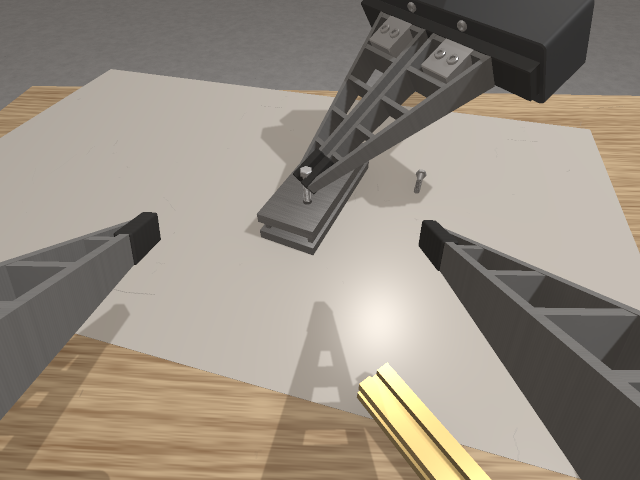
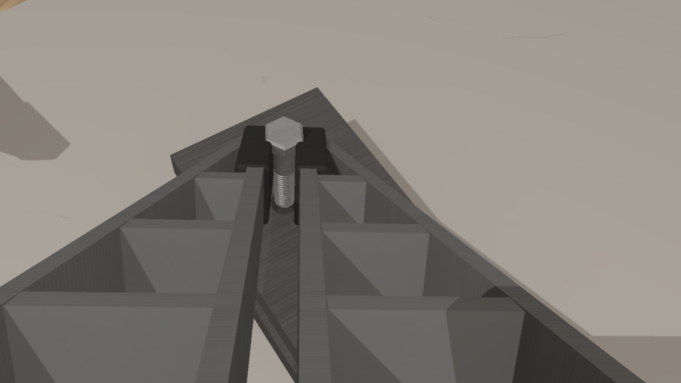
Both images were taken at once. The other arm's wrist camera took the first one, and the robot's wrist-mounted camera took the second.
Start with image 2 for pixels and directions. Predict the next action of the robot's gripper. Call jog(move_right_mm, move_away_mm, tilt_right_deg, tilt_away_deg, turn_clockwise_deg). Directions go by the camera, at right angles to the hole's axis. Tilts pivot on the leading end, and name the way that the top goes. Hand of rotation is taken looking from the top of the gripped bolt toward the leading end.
jog(0.0, 0.0, 0, 0, 0)
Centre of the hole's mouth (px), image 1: (307, 201)
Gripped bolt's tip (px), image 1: (307, 200)
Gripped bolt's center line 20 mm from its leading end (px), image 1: (305, 171)
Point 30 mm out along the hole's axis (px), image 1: (305, 157)
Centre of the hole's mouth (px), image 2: (284, 202)
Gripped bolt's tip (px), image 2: (284, 199)
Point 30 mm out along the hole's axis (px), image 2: (284, 101)
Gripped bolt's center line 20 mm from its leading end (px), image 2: (284, 136)
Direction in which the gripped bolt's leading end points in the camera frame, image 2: [-0.07, 0.54, 0.84]
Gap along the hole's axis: 0.0011 m
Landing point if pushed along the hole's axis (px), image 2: (284, 202)
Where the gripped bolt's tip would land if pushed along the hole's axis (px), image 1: (307, 201)
